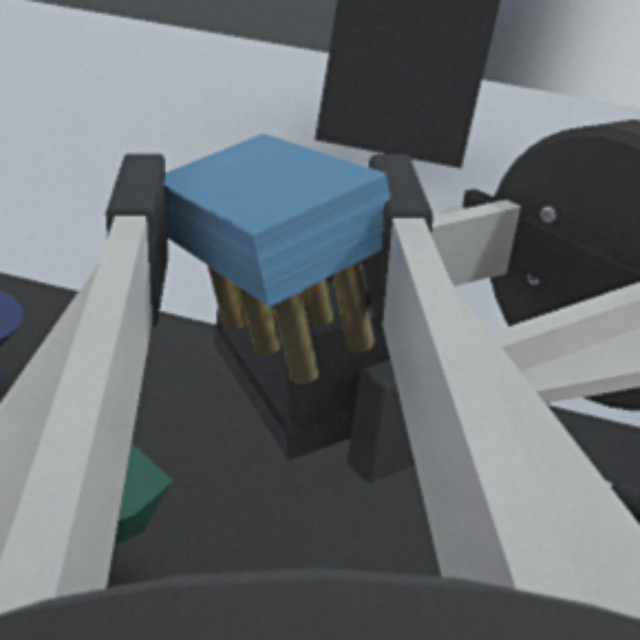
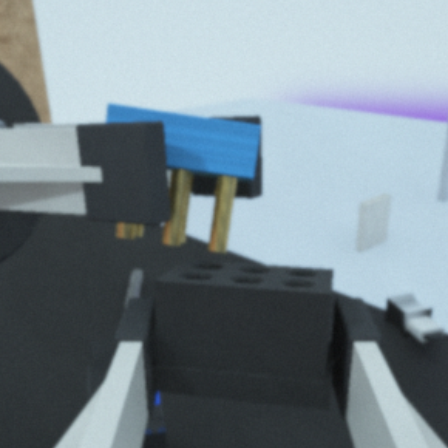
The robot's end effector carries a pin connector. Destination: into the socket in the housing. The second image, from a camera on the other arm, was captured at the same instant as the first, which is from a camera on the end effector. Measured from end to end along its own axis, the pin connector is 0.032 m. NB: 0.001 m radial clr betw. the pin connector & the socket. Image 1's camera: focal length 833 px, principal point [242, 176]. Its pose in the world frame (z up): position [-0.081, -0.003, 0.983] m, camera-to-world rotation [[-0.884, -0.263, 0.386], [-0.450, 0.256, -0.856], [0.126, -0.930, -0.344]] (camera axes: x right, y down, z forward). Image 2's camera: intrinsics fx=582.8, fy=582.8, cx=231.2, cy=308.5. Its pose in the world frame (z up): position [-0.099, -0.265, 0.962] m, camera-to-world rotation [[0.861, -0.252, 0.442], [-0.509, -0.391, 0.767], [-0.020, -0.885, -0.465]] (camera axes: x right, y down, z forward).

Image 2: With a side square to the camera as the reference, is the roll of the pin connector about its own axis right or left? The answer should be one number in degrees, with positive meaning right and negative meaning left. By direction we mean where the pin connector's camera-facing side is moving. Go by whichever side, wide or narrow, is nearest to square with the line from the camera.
-6
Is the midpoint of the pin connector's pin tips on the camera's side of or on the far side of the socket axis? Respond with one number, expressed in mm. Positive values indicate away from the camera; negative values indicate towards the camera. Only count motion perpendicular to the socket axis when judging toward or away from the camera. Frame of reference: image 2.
17.6
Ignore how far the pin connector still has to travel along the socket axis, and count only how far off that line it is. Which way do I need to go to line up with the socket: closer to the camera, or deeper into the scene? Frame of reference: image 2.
Closer to the camera.
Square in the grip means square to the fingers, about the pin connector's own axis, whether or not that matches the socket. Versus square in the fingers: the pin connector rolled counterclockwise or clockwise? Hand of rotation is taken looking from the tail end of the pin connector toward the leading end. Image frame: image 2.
counterclockwise
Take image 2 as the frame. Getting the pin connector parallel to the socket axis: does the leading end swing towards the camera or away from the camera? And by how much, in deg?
away, 5°
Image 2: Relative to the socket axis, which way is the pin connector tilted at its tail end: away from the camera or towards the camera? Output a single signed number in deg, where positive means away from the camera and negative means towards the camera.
5
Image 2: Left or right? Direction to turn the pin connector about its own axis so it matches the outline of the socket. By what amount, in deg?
left, 9°
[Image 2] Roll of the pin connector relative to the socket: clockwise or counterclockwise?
counterclockwise
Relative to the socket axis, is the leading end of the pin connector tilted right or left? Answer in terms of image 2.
left
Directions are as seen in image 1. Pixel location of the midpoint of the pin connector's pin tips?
[294, 333]
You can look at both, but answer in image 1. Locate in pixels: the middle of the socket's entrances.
[304, 277]
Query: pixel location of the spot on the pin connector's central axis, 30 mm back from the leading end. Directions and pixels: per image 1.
[260, 184]
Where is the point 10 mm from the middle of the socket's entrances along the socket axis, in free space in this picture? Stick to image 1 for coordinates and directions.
[302, 236]
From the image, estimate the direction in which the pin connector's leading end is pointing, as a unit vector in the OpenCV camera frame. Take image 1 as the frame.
[0.21, 0.91, 0.36]
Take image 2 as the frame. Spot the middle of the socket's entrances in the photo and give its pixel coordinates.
[250, 274]
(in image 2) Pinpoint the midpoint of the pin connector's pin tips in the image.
[173, 242]
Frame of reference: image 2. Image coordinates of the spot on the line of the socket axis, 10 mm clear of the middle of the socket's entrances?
[252, 233]
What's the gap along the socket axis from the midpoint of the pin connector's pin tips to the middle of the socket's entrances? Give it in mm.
4.5 mm
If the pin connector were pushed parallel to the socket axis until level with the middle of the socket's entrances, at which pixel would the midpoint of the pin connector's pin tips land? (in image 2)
[173, 258]
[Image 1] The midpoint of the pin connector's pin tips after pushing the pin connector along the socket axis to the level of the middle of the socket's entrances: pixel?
[295, 353]
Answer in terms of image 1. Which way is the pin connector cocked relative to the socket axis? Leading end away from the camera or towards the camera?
towards
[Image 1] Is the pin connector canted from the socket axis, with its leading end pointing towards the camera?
yes
